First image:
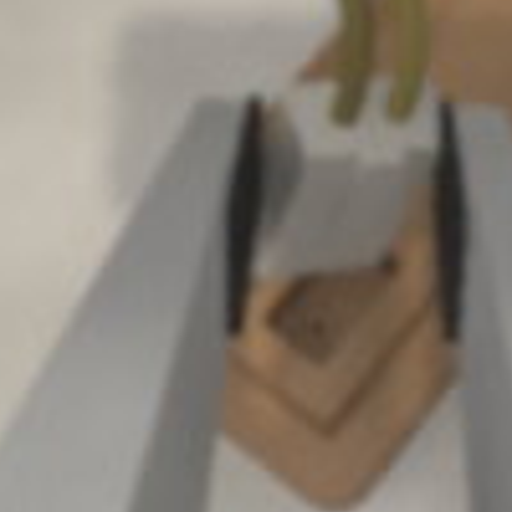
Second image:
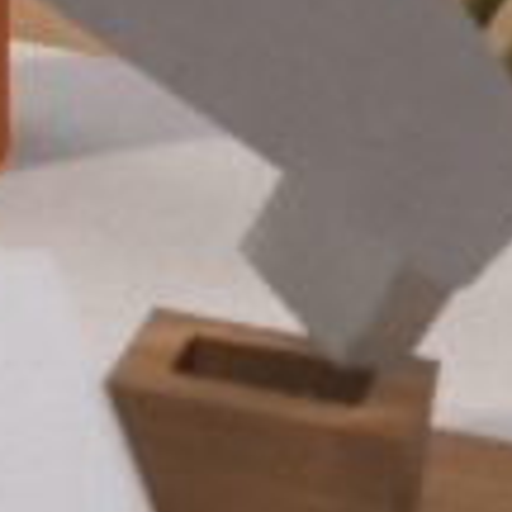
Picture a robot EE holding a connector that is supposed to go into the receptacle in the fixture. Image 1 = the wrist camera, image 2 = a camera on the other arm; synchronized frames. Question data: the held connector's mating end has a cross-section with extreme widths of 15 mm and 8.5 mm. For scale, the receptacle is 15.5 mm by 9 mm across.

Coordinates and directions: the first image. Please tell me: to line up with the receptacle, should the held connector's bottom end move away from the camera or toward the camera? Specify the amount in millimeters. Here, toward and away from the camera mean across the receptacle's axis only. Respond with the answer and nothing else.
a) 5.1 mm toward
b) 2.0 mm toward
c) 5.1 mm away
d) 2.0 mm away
a

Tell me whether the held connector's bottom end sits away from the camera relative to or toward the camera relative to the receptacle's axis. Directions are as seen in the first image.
Away

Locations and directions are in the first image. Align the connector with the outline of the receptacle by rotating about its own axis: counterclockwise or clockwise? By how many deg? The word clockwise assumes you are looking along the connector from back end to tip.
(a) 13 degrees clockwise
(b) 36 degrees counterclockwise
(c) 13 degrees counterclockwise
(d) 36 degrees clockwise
b

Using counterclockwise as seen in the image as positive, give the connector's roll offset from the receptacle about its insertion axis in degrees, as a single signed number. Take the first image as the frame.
-36

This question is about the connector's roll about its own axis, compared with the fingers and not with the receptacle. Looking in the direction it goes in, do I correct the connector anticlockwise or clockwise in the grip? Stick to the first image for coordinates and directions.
clockwise

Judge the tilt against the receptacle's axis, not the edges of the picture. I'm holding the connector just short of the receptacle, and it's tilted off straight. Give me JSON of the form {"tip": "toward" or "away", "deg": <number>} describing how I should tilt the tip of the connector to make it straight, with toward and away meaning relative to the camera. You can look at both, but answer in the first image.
{"tip": "away", "deg": 15}

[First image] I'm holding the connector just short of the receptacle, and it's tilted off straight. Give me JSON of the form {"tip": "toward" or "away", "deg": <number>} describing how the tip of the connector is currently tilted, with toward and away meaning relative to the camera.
{"tip": "toward", "deg": 15}

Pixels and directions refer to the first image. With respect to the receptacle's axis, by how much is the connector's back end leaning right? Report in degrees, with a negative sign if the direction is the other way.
19

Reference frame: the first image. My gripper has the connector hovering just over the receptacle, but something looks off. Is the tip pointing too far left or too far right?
Too far left.
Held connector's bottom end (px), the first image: (308, 241)
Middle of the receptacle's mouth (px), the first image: (332, 292)
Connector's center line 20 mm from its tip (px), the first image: (361, 133)
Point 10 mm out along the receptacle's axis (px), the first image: (330, 266)
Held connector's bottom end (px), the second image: (319, 306)
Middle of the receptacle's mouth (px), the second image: (274, 370)
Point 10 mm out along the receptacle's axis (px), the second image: (289, 254)
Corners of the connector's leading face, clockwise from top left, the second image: (231, 246), (302, 246), (408, 368), (337, 370)
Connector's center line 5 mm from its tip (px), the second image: (350, 260)
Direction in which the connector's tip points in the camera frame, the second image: [-0.41, 0.75, 0.52]
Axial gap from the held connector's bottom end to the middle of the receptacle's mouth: 4.1 mm
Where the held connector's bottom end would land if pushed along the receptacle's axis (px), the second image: (313, 353)
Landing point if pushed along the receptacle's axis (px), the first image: (309, 252)
